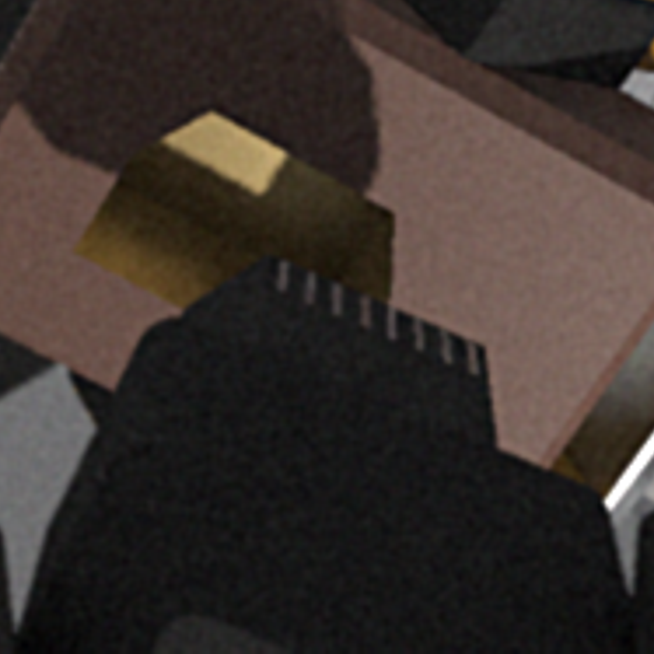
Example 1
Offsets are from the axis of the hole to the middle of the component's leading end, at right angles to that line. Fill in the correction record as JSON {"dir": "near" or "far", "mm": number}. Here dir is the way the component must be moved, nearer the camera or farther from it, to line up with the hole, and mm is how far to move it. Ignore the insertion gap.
{"dir": "near", "mm": 2}
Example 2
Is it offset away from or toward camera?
Away
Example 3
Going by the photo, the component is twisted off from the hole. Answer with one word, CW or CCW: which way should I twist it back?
CW
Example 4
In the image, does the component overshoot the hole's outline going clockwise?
No.
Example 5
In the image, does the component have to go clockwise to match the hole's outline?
Yes.
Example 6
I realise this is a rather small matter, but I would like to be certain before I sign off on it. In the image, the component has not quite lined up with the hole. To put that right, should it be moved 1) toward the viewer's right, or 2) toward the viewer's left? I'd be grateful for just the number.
2
